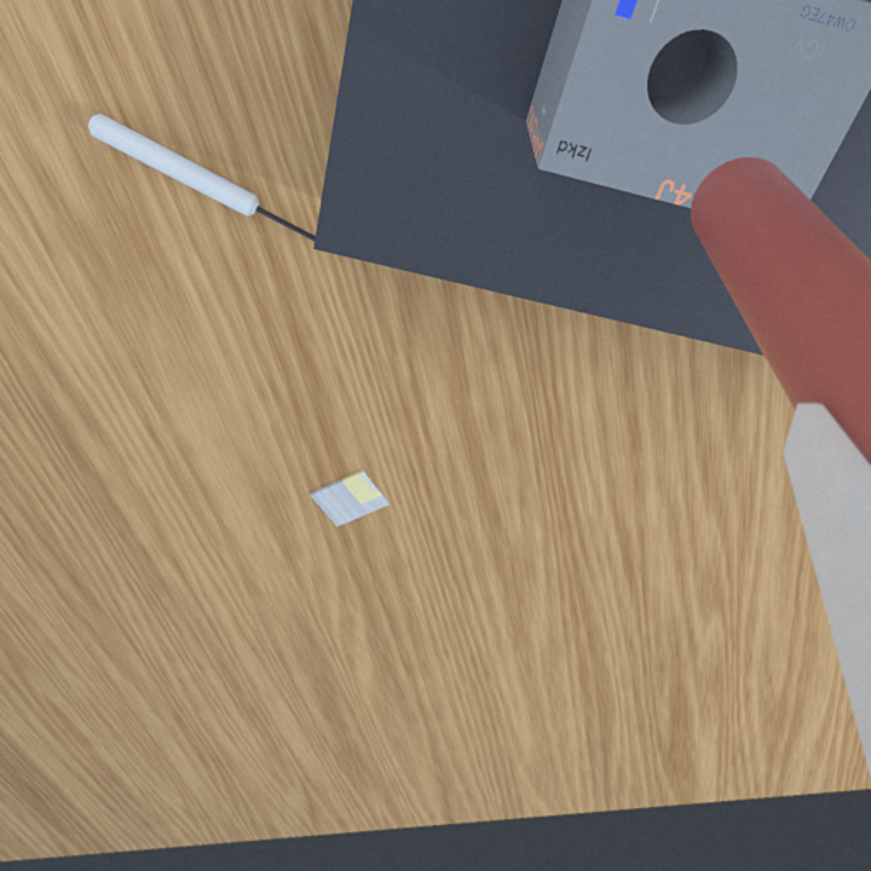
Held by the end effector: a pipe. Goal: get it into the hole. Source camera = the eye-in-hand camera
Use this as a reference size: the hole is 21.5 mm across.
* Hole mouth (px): (691, 78)
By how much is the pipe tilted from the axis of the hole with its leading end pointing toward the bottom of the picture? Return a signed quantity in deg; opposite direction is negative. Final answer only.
+1.3
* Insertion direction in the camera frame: [0.03, -0.59, 0.80]
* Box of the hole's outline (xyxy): [647, 29, 737, 124]
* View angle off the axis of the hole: 19.1°
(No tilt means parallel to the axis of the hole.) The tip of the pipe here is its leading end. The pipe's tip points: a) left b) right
b
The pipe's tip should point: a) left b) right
a
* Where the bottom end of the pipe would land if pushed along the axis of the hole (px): (690, 144)
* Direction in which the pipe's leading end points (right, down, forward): [0.07, -0.57, 0.82]
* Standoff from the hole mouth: 43.6 mm
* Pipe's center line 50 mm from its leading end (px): (818, 311)
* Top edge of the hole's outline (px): (700, 29)
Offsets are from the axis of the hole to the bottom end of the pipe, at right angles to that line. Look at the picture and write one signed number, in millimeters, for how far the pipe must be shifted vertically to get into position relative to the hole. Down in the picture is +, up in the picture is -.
-15.7 mm
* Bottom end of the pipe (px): (739, 205)
